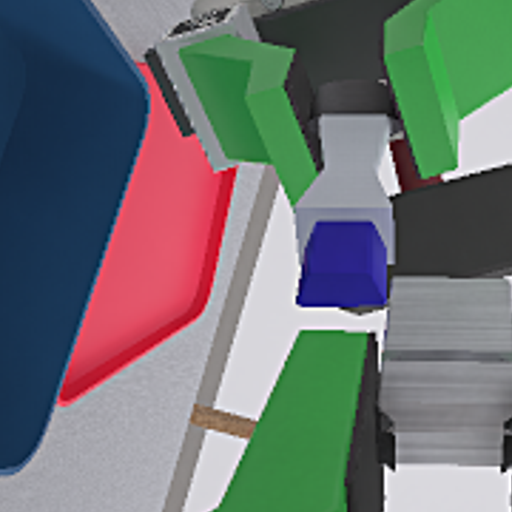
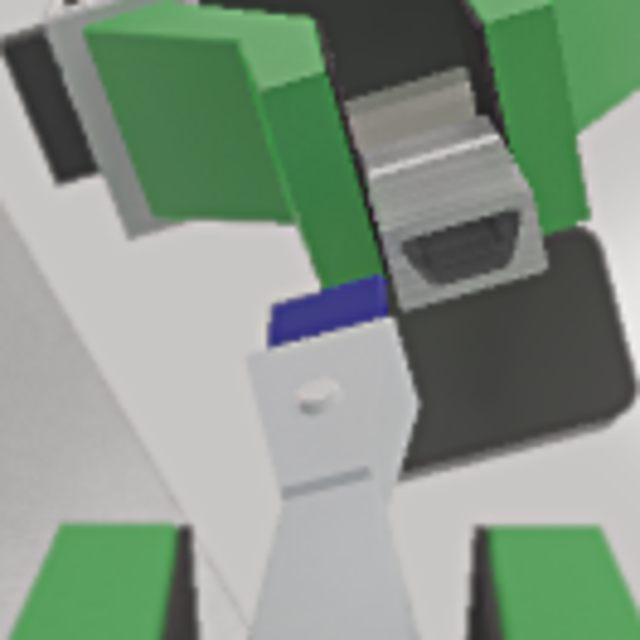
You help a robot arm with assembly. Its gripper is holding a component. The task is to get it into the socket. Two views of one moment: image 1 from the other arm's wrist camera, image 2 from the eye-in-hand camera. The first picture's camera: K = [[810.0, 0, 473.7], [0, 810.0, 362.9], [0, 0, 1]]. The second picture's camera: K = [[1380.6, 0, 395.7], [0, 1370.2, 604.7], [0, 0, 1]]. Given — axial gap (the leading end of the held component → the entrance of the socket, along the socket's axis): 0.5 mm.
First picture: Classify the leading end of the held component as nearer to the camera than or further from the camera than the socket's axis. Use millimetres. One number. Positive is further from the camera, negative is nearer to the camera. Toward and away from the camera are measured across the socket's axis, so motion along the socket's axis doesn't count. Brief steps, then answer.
Leading end at [340, 290], socket at [451, 307]
Gap along the axis ≈ 0.5 mm
Pushed straight in, it lands at [339, 292]
Its miss has a component of 0.3 px nearer to the camera
Scale that way ≈ 7.68 px/mm
Offset = 0.3 / 7.68 = 0.0 mm
Answer: 0.0

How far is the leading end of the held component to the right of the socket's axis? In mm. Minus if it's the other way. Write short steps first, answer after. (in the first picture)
Leading end at [340, 290], socket at [451, 307]
Gap along the axis ≈ 0.5 mm
Pushed straight in, it lands at [339, 292]
Its miss has a component of 112.1 px to the left
Scale that way ≈ 8.99 px/mm
Offset = 112.1 / 8.99 = 12.5 mm
Answer: -12.5

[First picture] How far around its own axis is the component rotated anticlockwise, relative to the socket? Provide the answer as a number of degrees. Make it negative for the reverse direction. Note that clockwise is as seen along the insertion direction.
1
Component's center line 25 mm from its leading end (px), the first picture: [348, 197]
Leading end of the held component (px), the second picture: [332, 311]
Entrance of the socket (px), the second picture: [465, 251]
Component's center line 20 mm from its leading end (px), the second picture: [332, 423]
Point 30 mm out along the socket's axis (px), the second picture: [530, 411]
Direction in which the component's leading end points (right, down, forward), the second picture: [-0.04, -0.60, 0.80]
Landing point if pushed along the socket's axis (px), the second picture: [332, 308]
